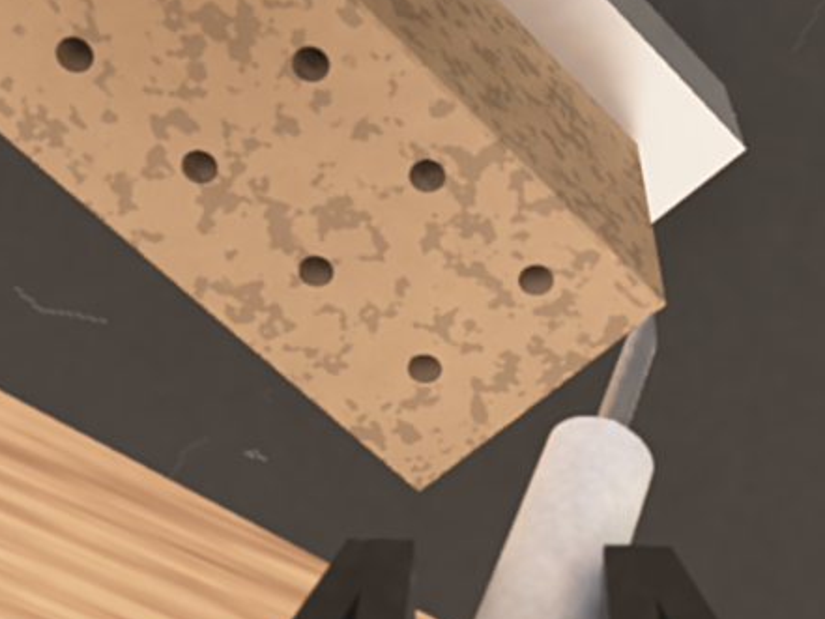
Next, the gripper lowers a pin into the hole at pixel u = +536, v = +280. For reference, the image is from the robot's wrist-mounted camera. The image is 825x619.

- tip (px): (652, 313)
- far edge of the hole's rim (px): (537, 295)
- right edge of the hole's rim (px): (554, 278)
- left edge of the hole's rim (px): (518, 281)
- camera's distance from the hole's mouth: 14.5 cm
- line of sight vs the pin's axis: 42°
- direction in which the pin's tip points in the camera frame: [0.31, -0.57, 0.76]
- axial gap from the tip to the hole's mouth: 1.14 cm
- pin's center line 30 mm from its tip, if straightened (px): (683, 515)
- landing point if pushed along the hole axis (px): (643, 256)
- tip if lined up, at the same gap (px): (536, 338)

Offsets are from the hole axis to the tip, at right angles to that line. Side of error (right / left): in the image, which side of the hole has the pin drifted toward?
Right

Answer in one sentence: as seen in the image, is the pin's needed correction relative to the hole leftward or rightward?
Its needed correction is leftward.

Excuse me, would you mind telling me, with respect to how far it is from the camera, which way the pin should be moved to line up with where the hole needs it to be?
Farther from the camera

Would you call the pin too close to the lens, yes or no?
Yes

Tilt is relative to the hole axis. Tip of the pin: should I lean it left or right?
Left.

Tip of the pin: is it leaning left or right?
Right.

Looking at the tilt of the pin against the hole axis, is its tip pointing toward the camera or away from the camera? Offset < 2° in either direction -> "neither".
toward
